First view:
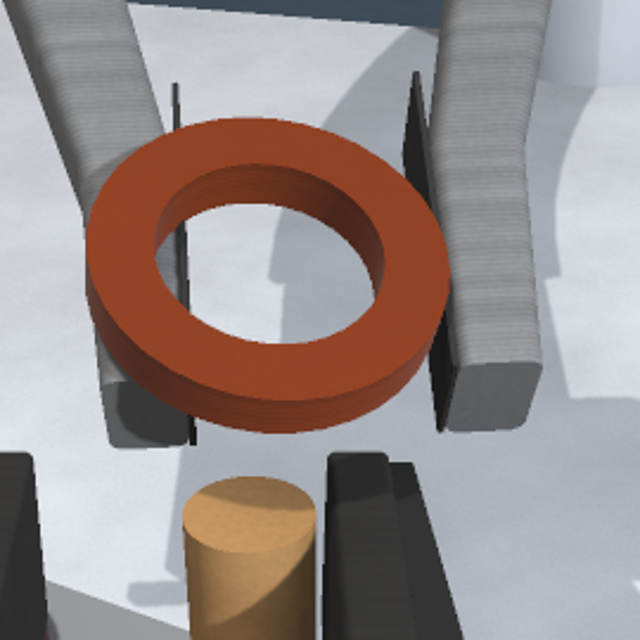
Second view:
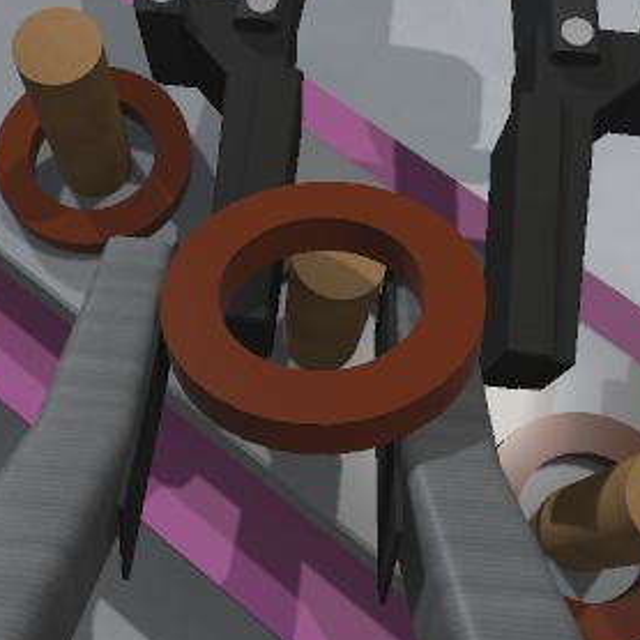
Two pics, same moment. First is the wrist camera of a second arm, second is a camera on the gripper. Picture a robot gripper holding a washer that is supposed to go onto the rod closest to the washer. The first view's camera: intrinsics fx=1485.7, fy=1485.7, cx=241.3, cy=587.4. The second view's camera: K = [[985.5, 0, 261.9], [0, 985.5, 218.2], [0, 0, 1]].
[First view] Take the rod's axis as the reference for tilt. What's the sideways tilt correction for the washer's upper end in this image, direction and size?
Left, 8°
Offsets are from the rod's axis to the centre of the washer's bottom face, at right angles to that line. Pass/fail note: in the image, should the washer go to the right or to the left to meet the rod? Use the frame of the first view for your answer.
To the left
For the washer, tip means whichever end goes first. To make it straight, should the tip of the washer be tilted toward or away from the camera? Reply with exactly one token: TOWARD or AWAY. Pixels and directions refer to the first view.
TOWARD
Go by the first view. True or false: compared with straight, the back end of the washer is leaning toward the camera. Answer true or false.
true
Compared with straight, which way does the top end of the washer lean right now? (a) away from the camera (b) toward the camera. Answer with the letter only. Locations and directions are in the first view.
b
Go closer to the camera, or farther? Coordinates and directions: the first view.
Closer.
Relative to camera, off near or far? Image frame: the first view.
Far
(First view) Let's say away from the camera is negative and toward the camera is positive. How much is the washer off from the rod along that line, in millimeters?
-15.2 mm
